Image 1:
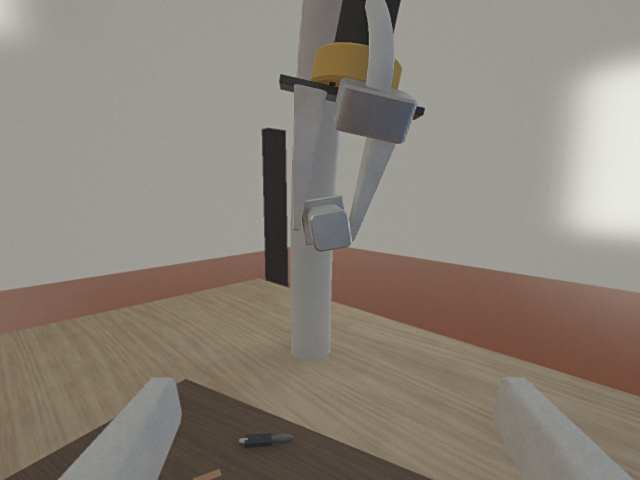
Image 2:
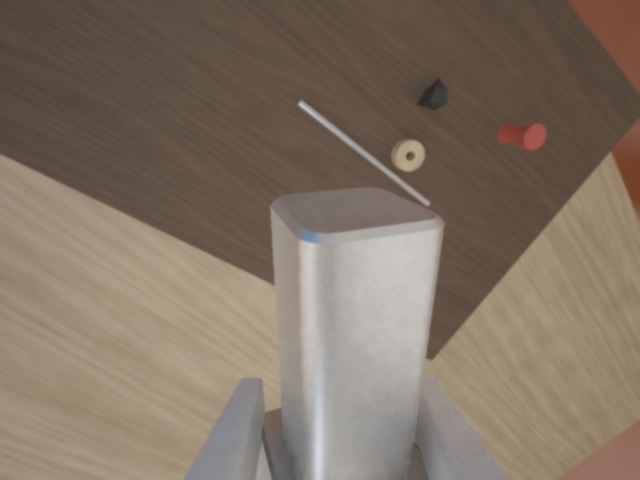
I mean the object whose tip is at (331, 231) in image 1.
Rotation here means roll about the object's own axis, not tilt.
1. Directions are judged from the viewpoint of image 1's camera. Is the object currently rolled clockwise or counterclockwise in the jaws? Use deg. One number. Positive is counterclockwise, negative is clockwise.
+20.6

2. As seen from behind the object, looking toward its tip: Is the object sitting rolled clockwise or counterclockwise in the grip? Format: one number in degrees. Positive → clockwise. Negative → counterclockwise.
+20.6
